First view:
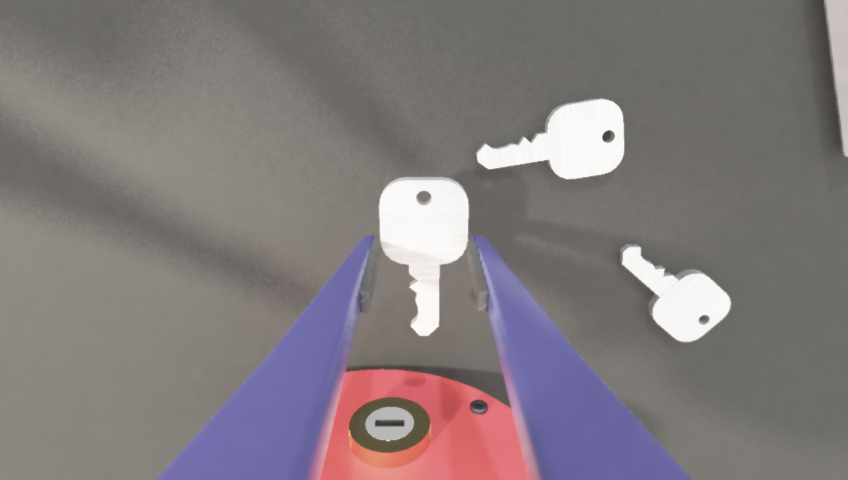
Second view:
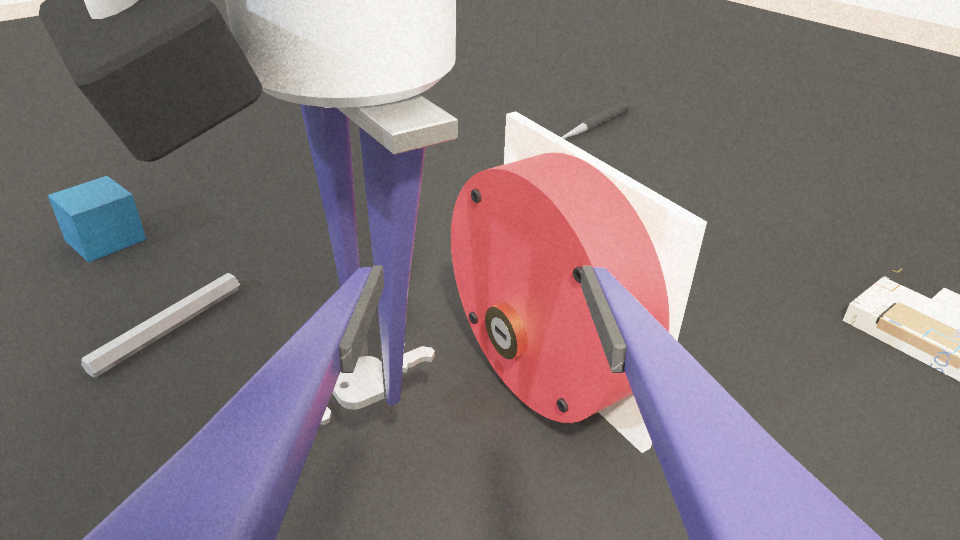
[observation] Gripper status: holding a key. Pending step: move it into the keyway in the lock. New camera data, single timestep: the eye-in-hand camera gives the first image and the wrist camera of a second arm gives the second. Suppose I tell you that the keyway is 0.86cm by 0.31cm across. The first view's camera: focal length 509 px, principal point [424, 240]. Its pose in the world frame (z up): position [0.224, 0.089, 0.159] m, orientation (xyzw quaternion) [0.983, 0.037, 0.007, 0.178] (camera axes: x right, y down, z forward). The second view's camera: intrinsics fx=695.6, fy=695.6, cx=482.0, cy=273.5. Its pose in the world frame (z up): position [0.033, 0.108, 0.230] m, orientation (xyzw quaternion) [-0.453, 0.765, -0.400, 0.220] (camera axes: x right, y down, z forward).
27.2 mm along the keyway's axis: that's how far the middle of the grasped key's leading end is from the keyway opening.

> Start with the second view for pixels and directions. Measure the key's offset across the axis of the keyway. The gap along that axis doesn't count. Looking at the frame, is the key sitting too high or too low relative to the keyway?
Too high
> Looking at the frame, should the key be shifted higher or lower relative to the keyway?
Lower
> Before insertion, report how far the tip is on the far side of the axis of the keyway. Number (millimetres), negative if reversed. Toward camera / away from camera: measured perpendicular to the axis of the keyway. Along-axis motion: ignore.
10.6
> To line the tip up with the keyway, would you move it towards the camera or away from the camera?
towards
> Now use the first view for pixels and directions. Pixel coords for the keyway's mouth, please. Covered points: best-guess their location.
[389, 422]
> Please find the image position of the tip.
[424, 332]
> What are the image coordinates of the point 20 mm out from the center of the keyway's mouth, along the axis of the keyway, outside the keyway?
[388, 364]
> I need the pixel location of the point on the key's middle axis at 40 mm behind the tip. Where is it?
[424, 196]
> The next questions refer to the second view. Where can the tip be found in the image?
[433, 351]
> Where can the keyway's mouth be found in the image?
[500, 333]
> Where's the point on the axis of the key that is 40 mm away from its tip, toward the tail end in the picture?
[344, 388]
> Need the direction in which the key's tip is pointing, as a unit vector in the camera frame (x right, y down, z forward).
[0.83, -0.31, 0.46]
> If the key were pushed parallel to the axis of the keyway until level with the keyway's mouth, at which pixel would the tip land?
[487, 329]
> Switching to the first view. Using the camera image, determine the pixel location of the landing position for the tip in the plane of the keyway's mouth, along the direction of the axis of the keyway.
[424, 411]
